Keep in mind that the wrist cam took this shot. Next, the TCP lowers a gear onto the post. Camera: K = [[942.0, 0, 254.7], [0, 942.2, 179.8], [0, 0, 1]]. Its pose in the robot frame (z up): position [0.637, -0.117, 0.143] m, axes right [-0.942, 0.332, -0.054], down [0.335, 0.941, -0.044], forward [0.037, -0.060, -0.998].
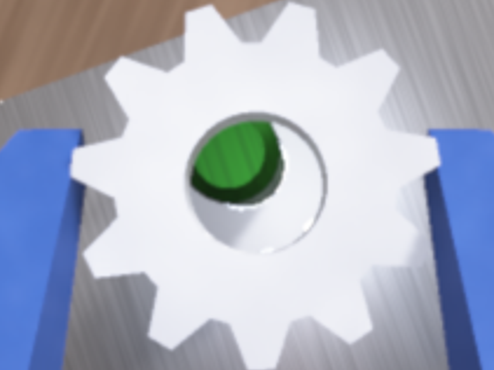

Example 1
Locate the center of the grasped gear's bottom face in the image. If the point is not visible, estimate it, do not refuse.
(255, 186)
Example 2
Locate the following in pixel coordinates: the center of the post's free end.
(228, 151)
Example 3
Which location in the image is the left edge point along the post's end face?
(192, 151)
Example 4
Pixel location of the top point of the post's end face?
(228, 115)
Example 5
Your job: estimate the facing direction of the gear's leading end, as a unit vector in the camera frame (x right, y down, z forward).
[0.00, 0.05, 1.00]
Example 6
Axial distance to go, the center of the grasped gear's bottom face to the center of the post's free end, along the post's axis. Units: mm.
Unclear from nearly end-on: probably 15 to 27 mm. A side view would help.
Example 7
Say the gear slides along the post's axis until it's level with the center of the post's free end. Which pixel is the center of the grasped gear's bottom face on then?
(264, 192)
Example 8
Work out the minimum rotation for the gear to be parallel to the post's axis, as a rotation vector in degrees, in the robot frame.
[1, 3, 0]
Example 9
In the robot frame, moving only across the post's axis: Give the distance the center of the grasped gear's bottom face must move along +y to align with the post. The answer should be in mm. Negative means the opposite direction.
-5.9
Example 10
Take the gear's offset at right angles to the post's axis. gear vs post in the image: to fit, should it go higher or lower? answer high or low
high
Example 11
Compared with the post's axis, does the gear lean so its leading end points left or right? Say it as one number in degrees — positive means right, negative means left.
-3.1
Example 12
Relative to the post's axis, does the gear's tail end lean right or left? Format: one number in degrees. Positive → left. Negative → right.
-3.1
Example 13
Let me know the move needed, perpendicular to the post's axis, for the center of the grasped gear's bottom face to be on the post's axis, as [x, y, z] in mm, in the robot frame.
[2.4, -5.9, 0.0]
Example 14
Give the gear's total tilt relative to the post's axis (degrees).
3.1
